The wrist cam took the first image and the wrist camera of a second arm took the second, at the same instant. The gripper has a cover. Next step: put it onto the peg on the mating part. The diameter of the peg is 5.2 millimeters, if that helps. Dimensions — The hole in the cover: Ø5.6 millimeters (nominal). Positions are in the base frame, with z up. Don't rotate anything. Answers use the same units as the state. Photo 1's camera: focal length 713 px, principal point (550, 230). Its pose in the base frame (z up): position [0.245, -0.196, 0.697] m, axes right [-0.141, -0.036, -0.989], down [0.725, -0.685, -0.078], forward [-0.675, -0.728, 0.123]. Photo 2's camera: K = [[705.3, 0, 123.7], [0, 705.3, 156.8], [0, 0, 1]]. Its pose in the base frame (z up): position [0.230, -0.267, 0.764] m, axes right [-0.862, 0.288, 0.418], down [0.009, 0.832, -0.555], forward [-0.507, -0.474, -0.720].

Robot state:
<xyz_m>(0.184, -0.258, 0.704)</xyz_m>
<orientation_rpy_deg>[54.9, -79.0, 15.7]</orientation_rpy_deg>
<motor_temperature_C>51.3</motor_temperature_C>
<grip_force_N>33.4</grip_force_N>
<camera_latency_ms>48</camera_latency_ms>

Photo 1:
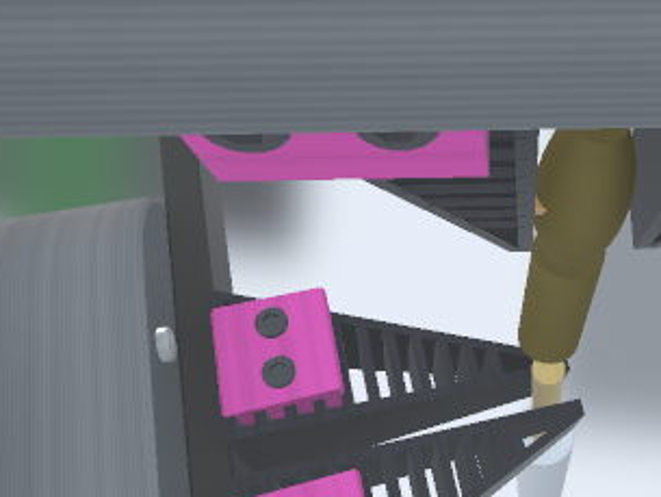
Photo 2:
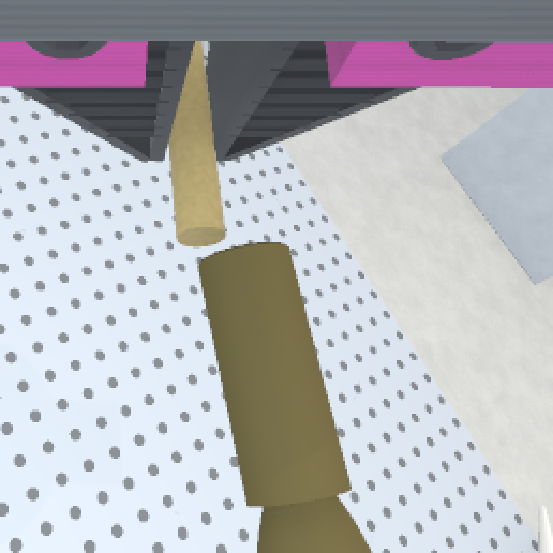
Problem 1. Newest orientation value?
[54.9, -79.0, 15.7]
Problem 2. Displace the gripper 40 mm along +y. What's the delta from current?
(0.000, 0.040, 0.000)
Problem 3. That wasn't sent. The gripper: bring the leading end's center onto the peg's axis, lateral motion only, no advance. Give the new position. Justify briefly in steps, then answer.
Now at (0.184, -0.258, 0.704)
Move by (0.004, -0.001, -0.001)
x: 0.184 + 0.004 = 0.188
y: -0.258 - 0.001 = -0.259
z: 0.704 - 0.001 = 0.703
=> (0.188, -0.259, 0.703)
